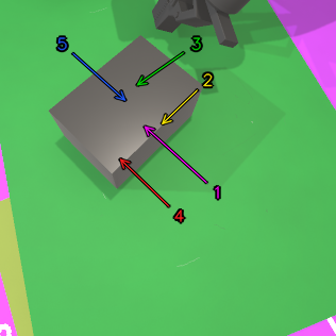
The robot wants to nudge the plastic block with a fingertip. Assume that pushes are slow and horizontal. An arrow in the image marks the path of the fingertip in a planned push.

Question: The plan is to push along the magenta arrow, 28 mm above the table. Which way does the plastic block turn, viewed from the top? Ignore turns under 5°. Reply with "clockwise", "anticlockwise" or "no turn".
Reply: no turn
